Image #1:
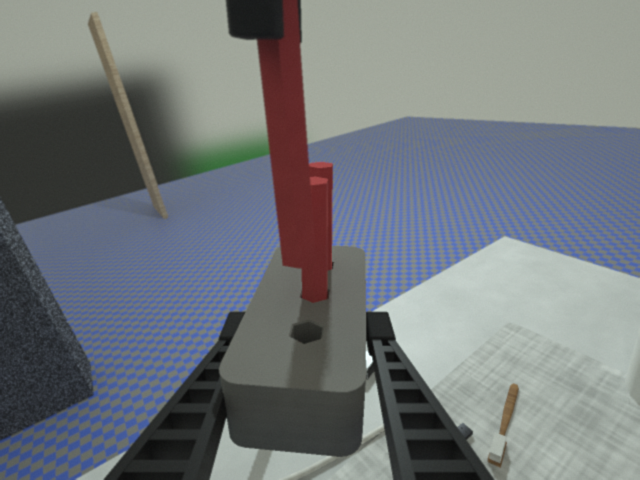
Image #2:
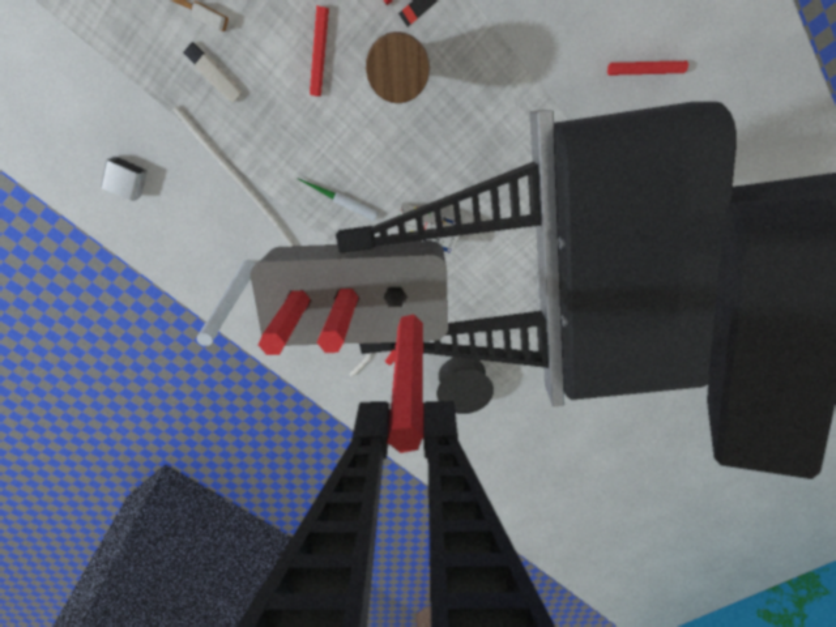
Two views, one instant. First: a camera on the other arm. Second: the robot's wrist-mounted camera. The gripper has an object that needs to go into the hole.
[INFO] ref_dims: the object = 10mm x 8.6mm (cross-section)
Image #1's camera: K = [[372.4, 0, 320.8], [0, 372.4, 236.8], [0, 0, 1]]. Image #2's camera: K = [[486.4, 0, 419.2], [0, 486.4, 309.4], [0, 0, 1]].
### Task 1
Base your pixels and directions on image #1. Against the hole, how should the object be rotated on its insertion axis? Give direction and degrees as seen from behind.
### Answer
Clockwise 11°
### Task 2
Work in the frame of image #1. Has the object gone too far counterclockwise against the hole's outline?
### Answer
Yes
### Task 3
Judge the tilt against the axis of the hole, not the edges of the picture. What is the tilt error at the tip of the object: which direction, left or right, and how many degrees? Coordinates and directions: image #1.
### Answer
Right, 3°
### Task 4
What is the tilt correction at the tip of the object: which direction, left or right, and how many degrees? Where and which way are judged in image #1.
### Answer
Left, 3°
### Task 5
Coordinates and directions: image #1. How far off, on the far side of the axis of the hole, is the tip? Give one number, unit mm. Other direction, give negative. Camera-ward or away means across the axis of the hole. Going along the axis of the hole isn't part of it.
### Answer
-6.9
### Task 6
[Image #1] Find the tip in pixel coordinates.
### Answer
[299, 259]
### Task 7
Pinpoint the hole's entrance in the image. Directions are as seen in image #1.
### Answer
[306, 331]
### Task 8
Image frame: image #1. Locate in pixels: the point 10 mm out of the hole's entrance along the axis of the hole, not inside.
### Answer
[306, 304]
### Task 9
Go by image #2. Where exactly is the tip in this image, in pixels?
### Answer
[410, 325]
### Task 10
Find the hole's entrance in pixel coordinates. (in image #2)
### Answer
[395, 297]
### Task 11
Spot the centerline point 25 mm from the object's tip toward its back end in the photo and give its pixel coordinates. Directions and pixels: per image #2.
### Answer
[408, 360]
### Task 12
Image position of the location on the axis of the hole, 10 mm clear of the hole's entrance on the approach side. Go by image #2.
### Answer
[394, 306]
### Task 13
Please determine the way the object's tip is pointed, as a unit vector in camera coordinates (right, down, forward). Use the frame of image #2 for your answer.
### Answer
[0.00, -0.44, 0.90]
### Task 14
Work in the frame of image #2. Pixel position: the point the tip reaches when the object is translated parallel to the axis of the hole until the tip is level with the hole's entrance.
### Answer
[411, 297]
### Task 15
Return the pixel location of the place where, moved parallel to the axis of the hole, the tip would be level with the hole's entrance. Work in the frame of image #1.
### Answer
[301, 346]
